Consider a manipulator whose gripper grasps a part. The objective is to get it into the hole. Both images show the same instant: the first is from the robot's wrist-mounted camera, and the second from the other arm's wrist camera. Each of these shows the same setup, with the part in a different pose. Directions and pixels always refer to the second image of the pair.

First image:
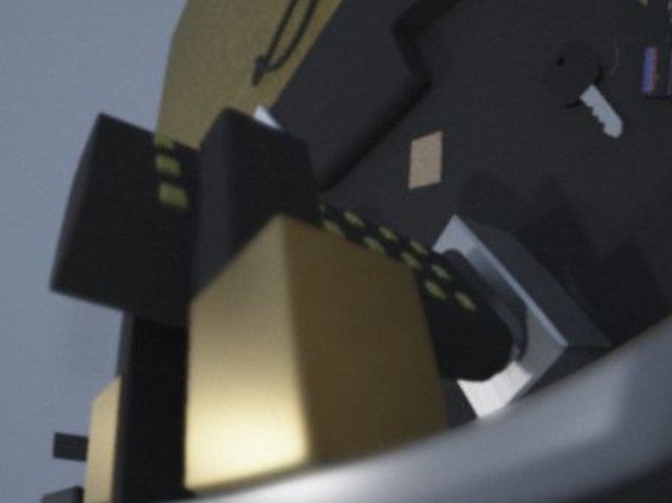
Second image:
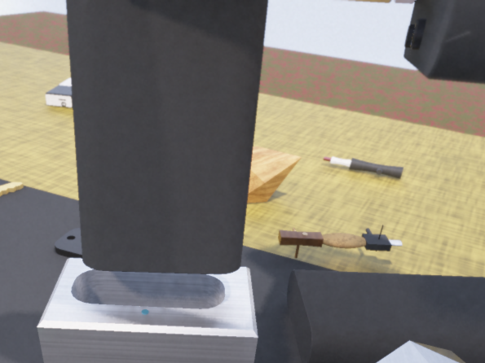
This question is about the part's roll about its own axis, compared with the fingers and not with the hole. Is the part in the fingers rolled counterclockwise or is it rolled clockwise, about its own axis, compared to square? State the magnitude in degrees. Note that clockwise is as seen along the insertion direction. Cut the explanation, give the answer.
21° counterclockwise

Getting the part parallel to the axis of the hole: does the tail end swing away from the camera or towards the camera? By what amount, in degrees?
7° towards

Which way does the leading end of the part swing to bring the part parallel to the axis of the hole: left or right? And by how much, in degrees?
1° right

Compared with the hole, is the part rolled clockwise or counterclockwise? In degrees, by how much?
3° counterclockwise

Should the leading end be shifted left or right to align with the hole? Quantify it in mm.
4 mm left

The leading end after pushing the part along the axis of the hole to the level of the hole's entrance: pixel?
(162, 288)

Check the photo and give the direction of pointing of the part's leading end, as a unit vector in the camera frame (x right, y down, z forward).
[-0.06, 0.88, 0.48]

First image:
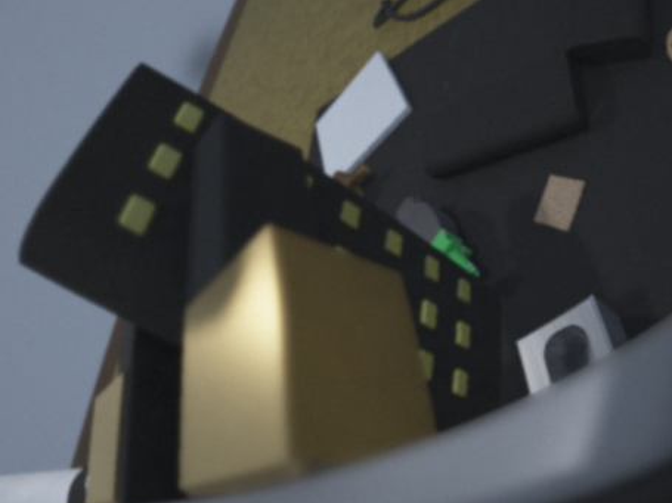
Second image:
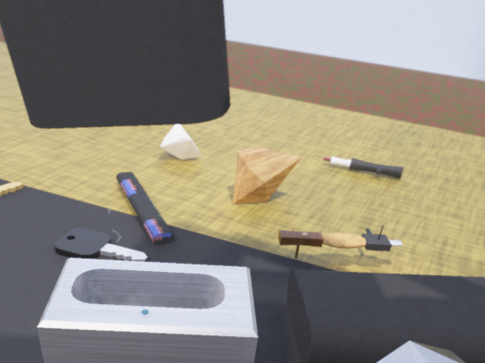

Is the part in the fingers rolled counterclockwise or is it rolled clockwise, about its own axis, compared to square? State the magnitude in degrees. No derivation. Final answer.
11° clockwise

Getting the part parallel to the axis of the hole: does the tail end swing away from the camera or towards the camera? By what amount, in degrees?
1° towards

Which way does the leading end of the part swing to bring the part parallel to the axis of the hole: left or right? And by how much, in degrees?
9° left

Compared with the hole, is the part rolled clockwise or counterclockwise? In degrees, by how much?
11° clockwise

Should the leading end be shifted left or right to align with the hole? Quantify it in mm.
4 mm right

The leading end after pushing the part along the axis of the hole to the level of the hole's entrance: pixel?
(135, 304)

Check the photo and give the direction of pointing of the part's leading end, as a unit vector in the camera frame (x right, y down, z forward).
[0.09, 0.81, 0.58]

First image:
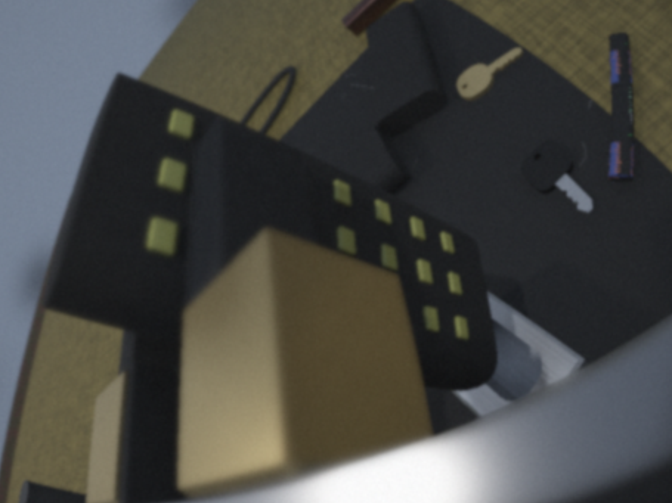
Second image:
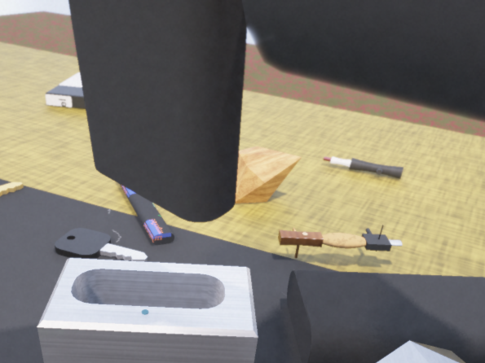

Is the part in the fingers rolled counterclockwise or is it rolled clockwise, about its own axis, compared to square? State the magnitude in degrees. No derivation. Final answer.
9° clockwise

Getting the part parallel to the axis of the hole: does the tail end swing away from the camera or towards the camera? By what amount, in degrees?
8° away

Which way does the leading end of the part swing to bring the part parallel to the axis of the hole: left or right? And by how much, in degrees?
3° left

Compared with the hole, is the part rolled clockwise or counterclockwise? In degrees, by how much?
41° clockwise

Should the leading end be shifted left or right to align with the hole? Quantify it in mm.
4 mm left

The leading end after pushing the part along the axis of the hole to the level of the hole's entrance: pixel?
(161, 276)

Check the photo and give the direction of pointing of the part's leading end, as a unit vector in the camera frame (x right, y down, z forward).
[-0.02, 0.71, 0.70]

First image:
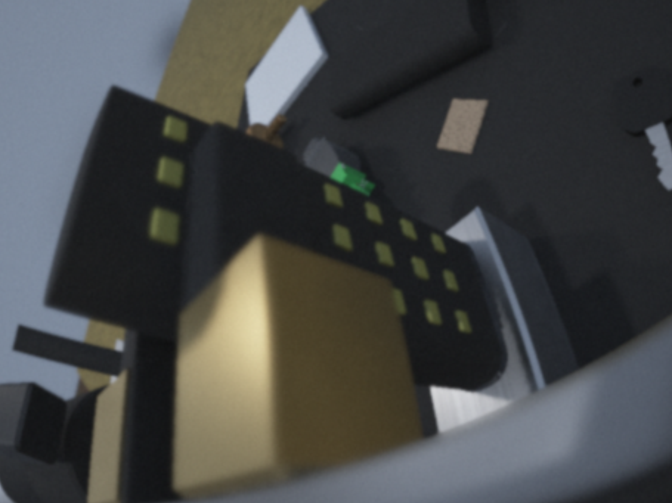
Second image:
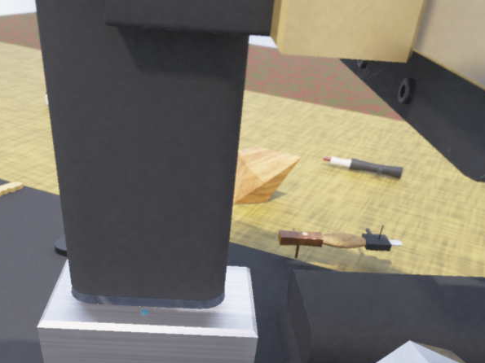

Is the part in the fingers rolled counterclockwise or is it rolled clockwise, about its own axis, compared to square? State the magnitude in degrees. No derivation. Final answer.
0°

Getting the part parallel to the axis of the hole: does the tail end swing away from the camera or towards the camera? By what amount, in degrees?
0°

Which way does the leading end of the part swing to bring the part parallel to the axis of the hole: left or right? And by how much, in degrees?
0°

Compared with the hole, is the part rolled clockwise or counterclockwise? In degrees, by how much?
0°

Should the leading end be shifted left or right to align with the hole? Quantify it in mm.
0 mm

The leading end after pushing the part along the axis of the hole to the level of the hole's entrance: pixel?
(149, 287)

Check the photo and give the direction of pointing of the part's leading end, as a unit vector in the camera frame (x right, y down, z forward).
[-0.06, 0.81, 0.59]

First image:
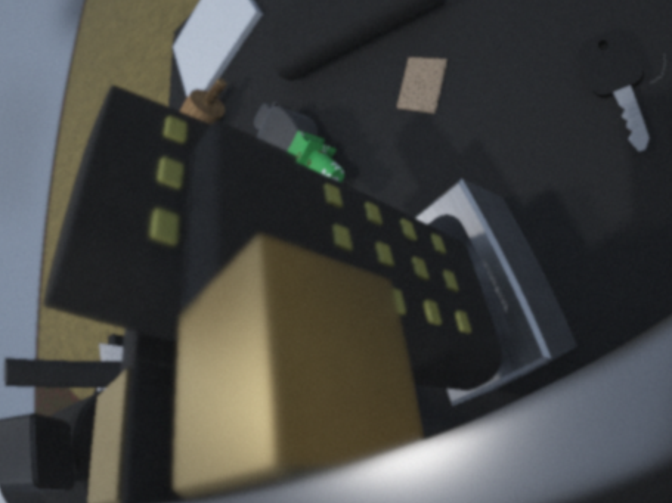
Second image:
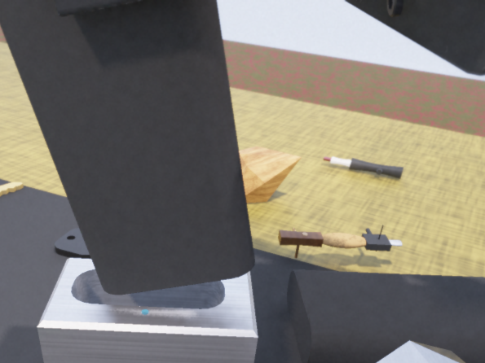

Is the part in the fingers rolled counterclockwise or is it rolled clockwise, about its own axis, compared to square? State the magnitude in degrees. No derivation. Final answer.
0°

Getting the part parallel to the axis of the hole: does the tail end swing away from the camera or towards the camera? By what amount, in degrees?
0°

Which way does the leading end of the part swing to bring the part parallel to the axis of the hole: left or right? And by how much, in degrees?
14° left

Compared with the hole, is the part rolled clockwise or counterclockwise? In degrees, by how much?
0°

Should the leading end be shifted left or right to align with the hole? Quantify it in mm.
8 mm left

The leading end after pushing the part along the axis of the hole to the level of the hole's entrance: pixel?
(177, 290)

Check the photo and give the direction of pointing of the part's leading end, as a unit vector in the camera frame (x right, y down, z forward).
[0.18, 0.78, 0.60]
